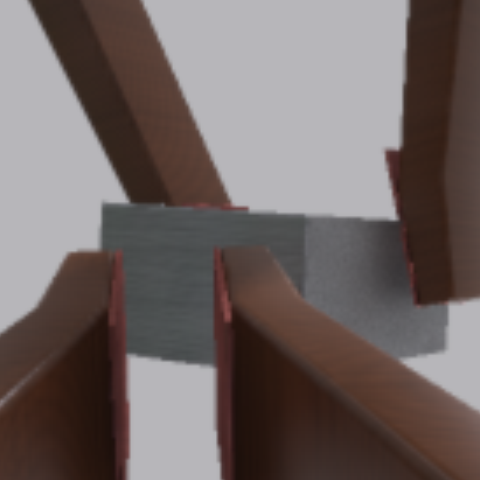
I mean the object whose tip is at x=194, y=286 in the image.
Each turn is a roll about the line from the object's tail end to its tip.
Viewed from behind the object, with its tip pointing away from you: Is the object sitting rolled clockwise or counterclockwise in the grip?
counterclockwise

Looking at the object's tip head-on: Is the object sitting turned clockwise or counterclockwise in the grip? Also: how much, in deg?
16° clockwise

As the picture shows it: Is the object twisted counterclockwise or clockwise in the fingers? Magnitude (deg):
16° clockwise

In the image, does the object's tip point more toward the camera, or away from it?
toward
